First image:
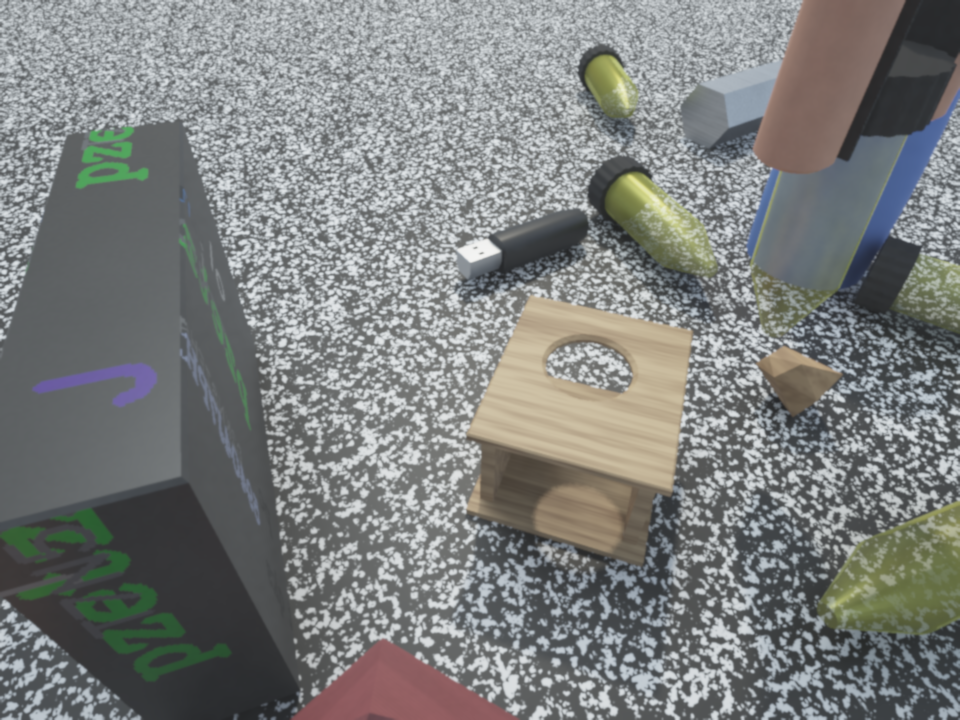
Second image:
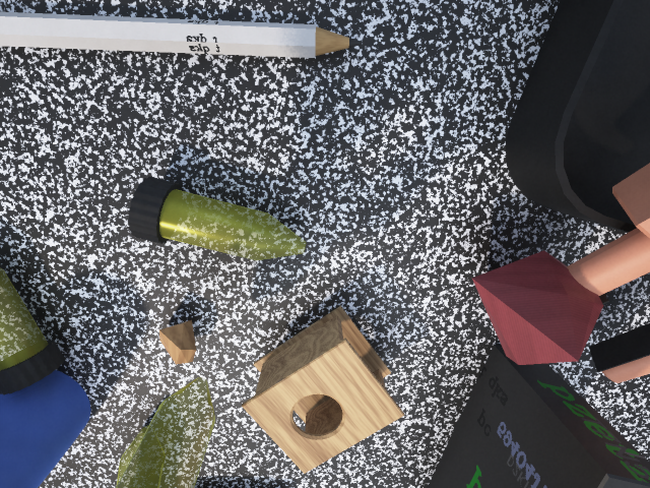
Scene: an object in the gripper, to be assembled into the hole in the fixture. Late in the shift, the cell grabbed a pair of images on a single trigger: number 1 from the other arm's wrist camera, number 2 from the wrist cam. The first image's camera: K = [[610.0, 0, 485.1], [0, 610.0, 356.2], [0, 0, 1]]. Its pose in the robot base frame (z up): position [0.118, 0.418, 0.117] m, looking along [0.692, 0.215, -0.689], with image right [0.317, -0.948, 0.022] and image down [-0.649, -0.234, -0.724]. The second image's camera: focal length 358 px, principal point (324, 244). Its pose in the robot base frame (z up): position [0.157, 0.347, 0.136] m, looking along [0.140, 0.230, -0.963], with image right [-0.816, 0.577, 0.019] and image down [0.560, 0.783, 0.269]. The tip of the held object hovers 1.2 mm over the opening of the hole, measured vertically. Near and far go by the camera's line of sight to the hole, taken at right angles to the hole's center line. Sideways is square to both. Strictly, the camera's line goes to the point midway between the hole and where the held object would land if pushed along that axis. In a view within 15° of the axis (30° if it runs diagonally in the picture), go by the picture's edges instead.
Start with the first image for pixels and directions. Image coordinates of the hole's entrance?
(589, 365)
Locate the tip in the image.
(772, 331)
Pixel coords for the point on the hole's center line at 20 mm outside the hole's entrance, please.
(604, 290)
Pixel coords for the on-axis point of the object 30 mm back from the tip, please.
(818, 210)
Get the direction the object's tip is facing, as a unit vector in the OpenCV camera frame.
[0.02, 0.74, 0.67]
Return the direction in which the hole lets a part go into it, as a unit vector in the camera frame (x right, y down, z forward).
[-0.02, 0.72, 0.69]
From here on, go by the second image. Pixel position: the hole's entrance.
(317, 417)
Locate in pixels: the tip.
(201, 382)
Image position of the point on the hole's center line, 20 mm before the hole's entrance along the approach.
(317, 464)
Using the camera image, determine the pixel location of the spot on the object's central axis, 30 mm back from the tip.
(168, 458)
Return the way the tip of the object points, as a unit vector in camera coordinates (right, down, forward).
[-0.04, -0.31, 0.95]
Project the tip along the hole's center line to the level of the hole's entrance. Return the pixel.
(202, 380)
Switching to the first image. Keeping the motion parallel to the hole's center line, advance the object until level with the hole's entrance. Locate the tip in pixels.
(770, 335)
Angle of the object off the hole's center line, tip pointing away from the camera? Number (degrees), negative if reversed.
0
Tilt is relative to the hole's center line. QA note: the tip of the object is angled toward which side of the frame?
Right
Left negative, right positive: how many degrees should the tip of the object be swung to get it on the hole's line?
-3°
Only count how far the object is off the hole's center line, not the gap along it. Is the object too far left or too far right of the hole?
right
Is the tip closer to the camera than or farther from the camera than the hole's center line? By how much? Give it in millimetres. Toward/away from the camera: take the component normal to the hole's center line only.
Farther, 27.4 mm
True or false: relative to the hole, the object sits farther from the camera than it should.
True
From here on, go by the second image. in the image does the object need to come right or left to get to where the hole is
right
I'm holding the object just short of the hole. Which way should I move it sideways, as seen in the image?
Right.
